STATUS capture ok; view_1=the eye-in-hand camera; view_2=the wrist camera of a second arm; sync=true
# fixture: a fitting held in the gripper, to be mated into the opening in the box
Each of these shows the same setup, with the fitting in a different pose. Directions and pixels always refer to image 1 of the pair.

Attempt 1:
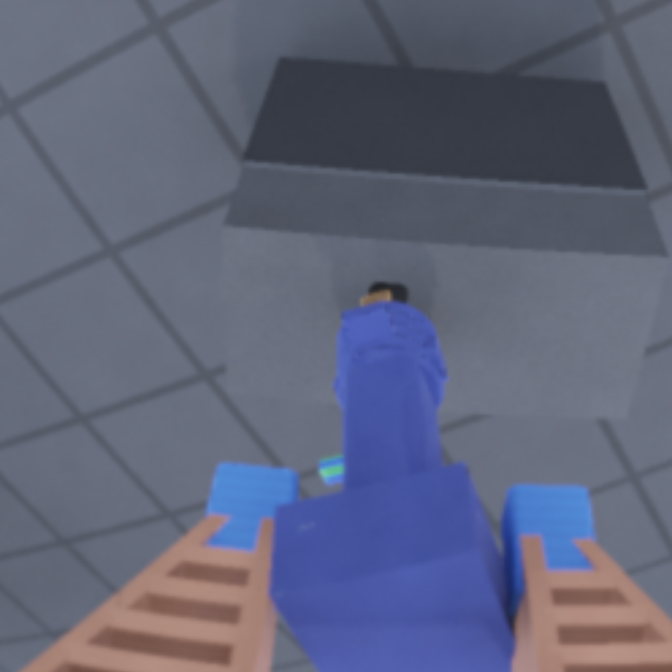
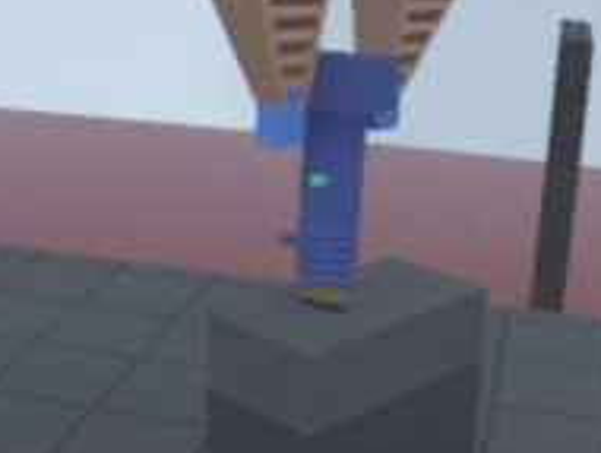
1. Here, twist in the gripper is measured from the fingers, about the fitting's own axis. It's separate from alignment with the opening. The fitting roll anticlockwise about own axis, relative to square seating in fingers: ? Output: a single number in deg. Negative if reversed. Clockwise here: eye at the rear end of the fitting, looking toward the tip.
21

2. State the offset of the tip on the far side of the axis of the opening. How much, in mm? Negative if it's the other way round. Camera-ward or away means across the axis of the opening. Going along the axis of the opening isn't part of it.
0

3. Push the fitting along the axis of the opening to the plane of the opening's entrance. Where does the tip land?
(386, 315)

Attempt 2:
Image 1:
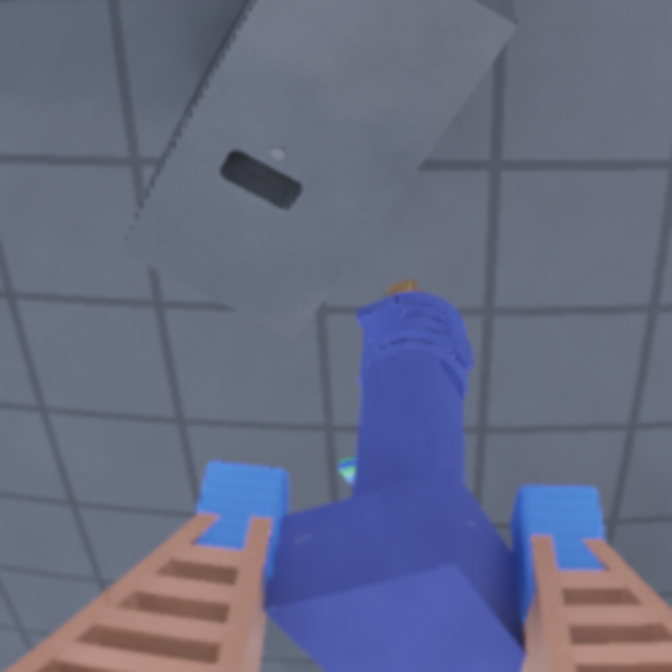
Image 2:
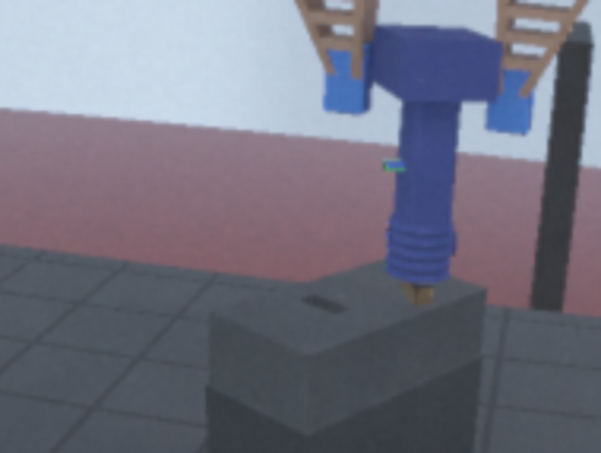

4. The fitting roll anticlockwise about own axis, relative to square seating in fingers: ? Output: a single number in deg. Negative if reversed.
30

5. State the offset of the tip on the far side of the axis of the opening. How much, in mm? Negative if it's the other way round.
12

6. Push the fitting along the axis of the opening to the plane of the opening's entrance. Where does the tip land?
(416, 266)

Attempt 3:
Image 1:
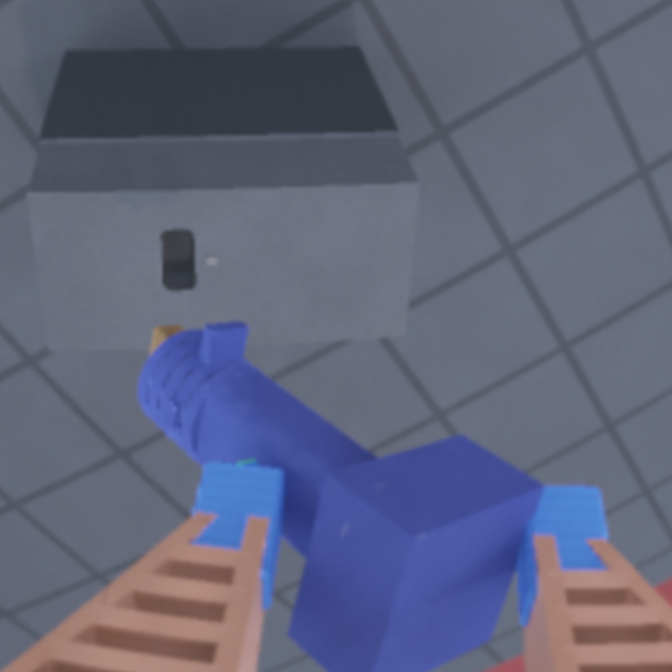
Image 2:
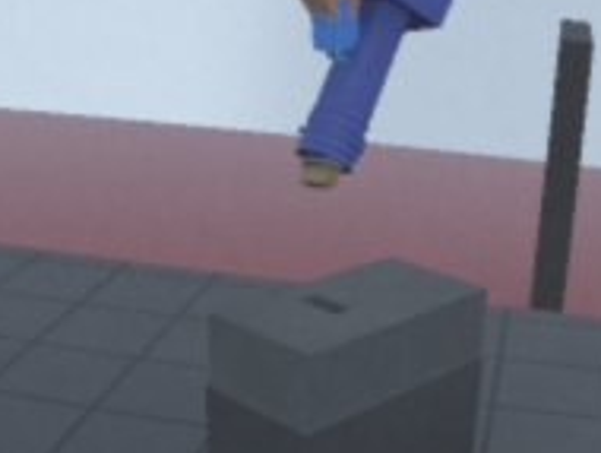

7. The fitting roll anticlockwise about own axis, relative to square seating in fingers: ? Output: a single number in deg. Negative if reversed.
-12

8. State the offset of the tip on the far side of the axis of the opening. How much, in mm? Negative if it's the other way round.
-2

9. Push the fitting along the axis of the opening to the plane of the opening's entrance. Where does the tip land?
(161, 248)

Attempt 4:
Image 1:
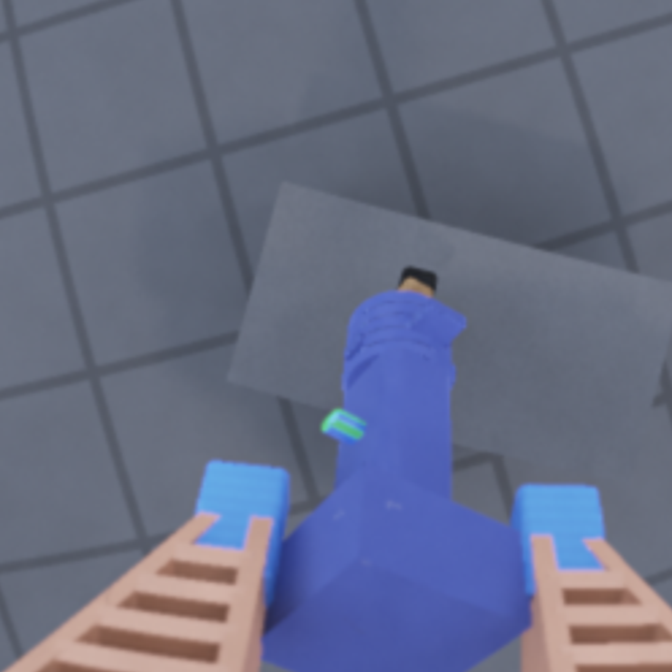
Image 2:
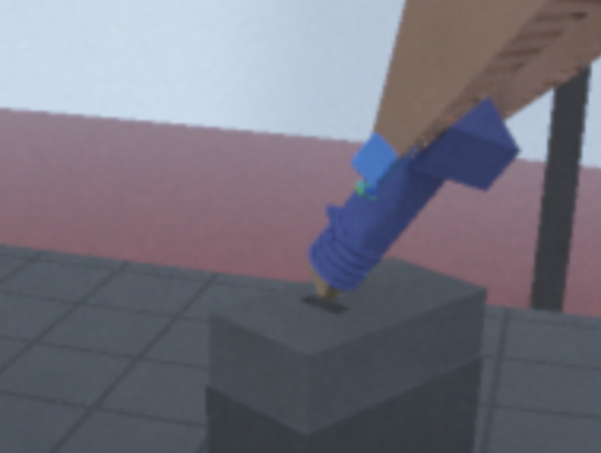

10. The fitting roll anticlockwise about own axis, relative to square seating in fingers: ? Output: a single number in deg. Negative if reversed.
-30

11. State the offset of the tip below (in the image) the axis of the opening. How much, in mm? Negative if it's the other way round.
0

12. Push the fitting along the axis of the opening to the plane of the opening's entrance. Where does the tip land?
(400, 305)
